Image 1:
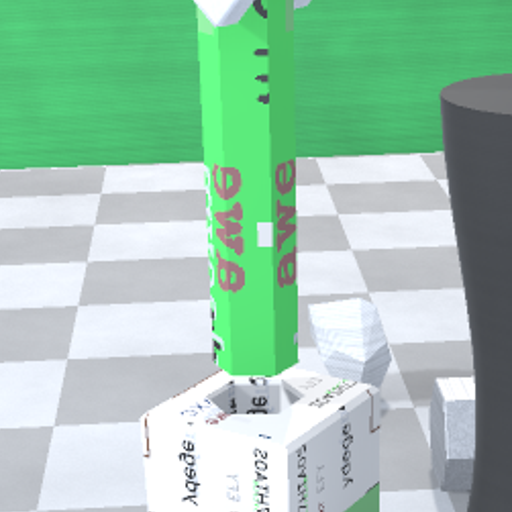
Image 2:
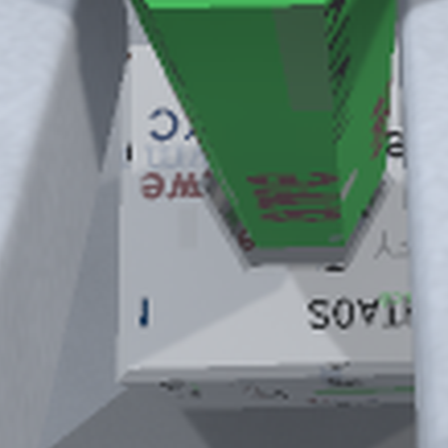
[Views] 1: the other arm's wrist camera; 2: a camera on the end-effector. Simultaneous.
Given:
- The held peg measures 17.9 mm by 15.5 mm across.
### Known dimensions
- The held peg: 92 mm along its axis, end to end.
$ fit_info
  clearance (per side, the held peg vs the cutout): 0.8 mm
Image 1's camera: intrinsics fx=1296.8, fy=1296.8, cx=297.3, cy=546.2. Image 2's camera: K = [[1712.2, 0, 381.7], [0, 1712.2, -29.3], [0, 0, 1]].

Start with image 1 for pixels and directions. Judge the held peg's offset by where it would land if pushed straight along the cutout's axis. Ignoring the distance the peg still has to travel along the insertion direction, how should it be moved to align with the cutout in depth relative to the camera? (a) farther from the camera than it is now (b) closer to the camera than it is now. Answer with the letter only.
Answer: b
